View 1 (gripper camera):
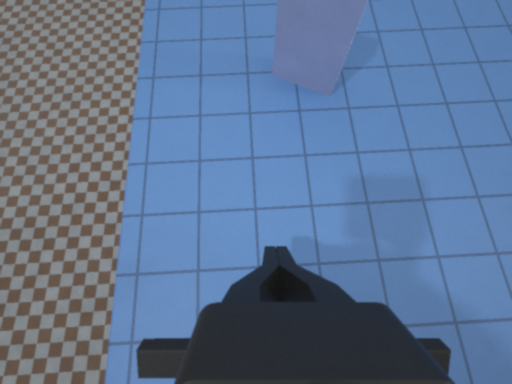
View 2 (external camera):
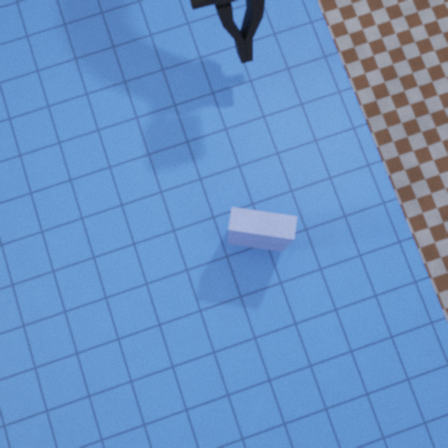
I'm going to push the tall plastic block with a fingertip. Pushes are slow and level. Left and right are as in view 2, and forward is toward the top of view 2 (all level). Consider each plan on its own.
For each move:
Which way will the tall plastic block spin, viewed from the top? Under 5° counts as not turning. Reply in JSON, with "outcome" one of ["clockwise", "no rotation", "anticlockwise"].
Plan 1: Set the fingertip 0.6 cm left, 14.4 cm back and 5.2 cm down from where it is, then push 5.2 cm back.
{"outcome": "anticlockwise"}
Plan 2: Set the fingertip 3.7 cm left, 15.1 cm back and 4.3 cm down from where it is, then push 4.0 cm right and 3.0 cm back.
{"outcome": "anticlockwise"}
